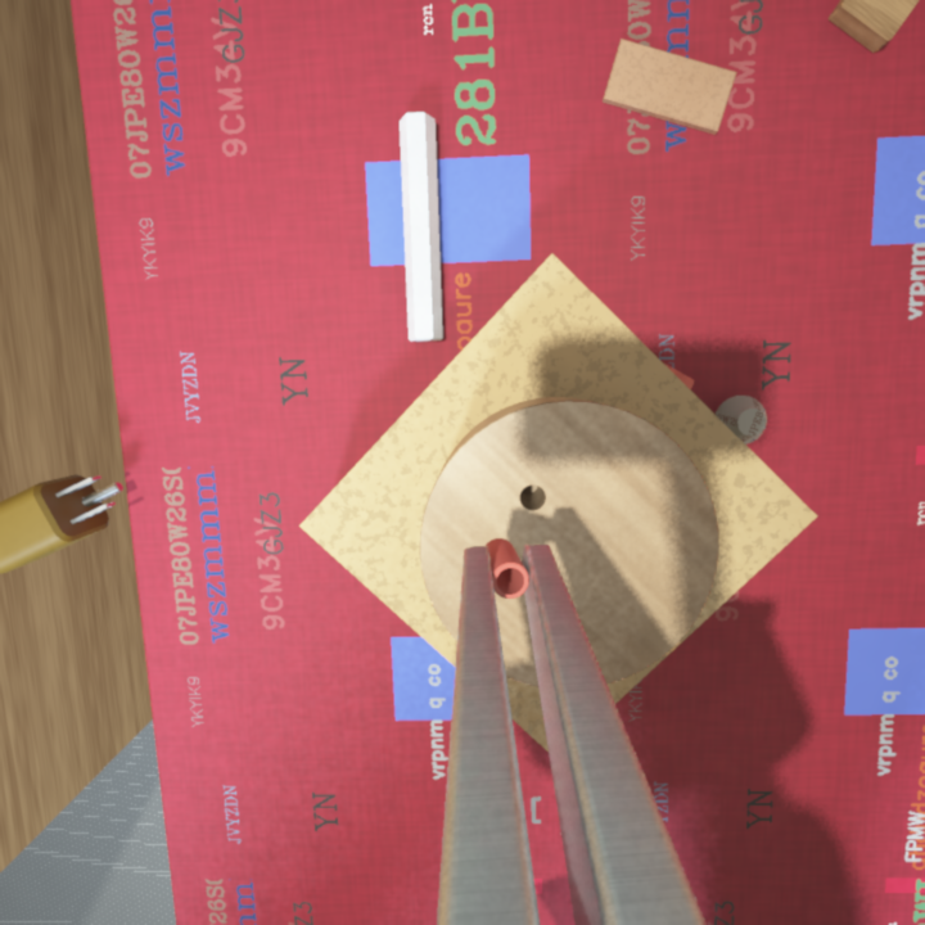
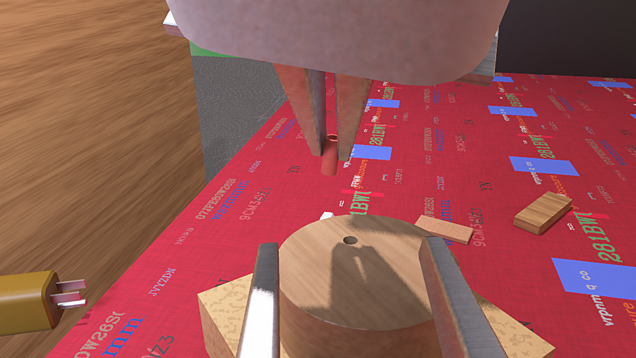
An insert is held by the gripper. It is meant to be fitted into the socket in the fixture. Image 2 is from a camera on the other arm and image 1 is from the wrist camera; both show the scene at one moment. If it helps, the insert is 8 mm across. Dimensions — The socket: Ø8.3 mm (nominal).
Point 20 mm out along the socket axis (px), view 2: [351, 208]
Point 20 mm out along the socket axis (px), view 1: [538, 511]
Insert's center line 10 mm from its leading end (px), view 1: [504, 567]
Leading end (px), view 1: [498, 554]
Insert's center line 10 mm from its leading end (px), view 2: [331, 154]
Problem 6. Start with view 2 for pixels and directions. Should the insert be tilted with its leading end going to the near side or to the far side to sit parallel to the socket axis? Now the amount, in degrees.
2° to the near side
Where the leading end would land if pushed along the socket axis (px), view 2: [328, 242]
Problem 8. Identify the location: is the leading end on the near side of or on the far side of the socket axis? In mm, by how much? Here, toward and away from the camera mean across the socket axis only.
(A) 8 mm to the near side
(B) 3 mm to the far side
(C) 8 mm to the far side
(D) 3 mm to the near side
D
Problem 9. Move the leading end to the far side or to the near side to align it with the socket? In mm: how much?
3 mm to the far side
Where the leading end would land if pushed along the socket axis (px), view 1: [496, 514]
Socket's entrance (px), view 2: [350, 240]
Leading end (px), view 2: [328, 172]
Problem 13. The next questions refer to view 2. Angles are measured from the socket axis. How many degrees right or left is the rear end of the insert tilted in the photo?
6° right.
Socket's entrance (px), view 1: [532, 497]
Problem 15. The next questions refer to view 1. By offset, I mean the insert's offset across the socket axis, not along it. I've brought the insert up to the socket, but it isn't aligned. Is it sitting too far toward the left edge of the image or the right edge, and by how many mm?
The left edge, 11 mm
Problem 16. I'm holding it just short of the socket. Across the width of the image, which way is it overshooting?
To the left.
